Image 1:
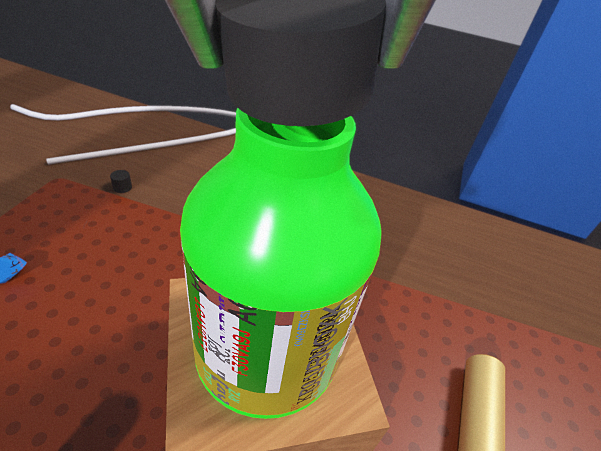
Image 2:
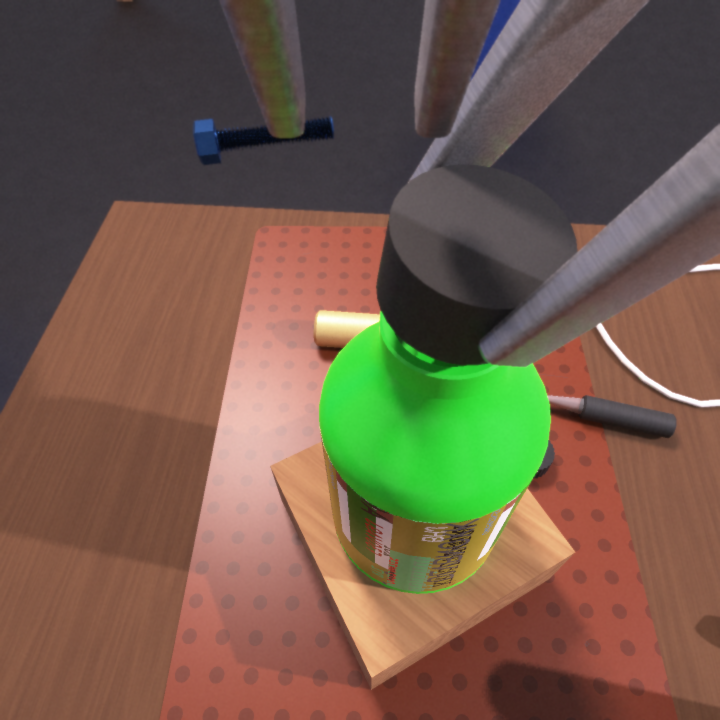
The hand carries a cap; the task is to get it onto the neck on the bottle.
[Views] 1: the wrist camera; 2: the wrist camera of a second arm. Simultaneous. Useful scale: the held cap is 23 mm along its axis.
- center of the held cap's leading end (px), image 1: [300, 86]
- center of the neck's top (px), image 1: [296, 115]
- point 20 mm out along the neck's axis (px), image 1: [305, 49]
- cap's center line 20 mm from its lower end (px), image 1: [300, 13]
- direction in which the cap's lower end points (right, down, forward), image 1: [0.00, 0.68, 0.73]
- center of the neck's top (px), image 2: [448, 320]
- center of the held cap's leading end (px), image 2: [457, 294]
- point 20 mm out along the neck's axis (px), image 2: [458, 267]
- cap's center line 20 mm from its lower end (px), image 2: [479, 241]
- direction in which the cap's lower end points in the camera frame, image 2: [-0.09, 0.50, 0.86]
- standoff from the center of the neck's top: 10 mm
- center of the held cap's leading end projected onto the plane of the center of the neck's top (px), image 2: [452, 319]
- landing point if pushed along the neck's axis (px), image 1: [296, 117]
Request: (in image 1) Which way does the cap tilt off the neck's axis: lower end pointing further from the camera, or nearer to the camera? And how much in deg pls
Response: further, 4.8°
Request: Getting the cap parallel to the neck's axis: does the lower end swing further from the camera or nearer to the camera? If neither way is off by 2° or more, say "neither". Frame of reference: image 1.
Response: nearer
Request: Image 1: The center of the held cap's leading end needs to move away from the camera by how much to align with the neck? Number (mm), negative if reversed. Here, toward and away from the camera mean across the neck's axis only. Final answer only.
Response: +1
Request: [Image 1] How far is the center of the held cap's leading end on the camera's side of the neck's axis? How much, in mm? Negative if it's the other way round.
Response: +1
